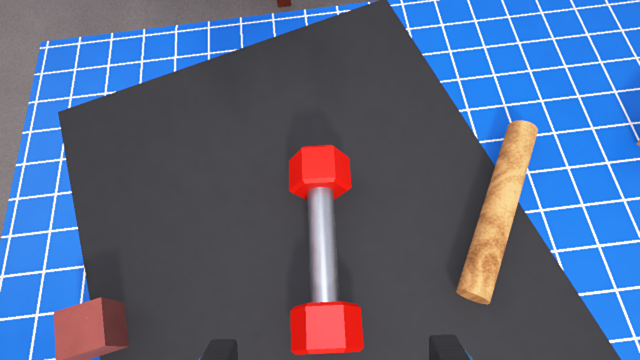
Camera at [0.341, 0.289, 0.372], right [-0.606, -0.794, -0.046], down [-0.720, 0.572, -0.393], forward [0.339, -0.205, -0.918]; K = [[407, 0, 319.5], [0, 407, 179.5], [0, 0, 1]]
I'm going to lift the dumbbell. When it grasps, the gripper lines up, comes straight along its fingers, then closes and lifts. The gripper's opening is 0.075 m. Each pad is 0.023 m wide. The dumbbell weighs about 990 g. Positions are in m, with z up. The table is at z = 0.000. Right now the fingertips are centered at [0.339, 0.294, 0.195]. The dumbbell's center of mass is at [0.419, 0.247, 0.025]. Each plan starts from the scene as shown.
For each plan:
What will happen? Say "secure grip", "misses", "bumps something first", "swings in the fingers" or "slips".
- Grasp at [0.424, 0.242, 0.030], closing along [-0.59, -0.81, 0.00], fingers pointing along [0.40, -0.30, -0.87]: secure grip
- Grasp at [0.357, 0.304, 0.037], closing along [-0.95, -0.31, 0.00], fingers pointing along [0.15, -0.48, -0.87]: slips
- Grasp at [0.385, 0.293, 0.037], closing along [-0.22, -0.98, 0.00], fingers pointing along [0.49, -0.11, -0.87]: bumps something first
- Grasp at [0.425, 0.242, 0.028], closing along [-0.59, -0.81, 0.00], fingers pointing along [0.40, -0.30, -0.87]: secure grip
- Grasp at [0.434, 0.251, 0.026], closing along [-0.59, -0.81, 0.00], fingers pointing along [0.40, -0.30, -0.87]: secure grip
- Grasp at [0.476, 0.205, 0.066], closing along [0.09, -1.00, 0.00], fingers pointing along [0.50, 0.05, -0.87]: misses
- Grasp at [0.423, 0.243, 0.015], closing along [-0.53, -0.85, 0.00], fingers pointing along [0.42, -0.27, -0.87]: secure grip
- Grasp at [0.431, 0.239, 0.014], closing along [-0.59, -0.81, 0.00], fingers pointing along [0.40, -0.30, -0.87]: secure grip
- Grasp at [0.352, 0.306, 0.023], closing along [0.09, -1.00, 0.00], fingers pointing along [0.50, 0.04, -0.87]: bumps something first
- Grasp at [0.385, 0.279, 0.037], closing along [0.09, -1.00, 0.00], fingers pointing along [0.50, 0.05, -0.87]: slips
